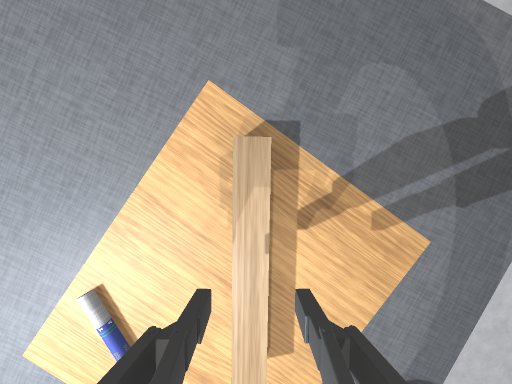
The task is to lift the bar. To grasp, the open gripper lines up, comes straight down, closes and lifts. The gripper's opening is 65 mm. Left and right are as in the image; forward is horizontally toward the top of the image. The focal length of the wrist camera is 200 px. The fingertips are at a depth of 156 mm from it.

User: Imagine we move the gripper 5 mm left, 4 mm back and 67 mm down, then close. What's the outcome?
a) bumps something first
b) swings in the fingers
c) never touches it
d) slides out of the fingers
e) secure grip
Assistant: e

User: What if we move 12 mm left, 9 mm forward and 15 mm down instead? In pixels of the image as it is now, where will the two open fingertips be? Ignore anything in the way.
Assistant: (201, 278) and (277, 278)

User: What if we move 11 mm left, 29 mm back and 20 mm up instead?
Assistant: (190, 359) and (285, 358)
